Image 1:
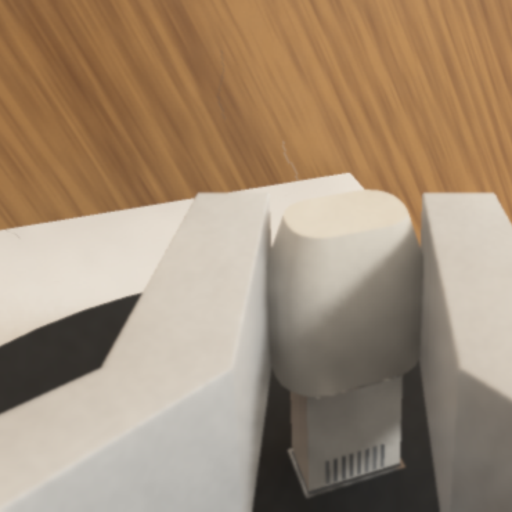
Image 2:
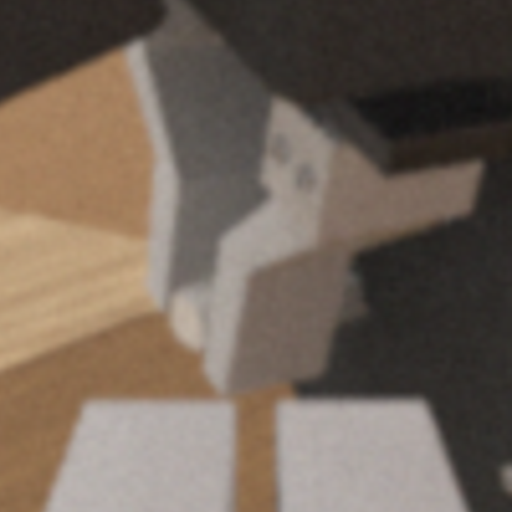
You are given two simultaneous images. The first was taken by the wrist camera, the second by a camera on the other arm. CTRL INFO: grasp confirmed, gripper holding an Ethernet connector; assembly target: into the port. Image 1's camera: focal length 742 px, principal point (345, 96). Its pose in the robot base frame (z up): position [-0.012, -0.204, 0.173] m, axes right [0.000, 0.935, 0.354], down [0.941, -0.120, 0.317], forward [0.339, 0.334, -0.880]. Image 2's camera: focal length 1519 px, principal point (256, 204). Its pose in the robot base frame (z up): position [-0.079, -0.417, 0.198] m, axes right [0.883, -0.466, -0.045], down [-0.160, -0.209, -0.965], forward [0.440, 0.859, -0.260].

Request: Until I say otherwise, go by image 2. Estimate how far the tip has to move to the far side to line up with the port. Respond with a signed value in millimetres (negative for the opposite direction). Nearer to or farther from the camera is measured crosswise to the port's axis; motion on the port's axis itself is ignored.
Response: 0

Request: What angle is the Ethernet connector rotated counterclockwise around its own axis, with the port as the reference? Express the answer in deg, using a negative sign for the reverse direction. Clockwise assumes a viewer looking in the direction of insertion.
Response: 0

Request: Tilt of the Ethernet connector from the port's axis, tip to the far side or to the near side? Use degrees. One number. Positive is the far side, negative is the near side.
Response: 0
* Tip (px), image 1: (345, 457)
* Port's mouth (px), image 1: (345, 458)
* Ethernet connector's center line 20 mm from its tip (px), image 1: (345, 321)
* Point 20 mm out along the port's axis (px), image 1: (345, 322)
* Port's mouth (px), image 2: (347, 287)
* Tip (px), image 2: (346, 287)
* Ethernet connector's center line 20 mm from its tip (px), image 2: (254, 307)
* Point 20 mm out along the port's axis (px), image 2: (254, 307)
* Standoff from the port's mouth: 0 mm
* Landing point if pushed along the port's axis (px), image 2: (347, 287)
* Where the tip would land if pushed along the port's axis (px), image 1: (345, 458)
